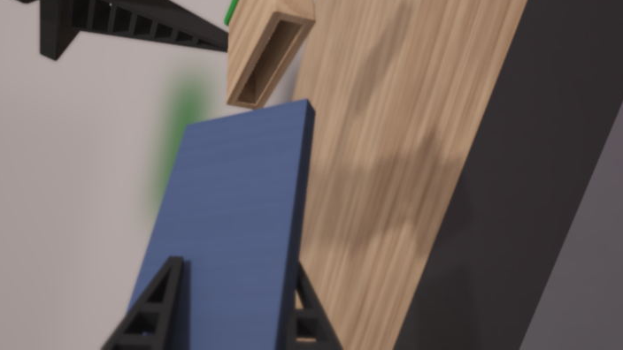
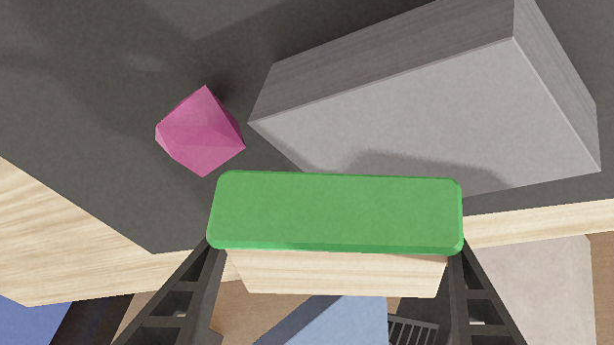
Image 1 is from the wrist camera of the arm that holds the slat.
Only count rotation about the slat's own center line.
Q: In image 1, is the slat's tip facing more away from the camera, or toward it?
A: away

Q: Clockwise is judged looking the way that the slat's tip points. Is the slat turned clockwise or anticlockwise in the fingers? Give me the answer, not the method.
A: anticlockwise

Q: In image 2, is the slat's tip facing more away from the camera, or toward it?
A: toward

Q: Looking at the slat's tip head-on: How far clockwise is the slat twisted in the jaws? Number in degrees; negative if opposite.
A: 28

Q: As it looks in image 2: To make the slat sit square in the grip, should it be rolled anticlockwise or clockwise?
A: anticlockwise

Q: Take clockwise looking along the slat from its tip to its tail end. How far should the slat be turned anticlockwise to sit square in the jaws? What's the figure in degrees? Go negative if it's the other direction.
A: 28
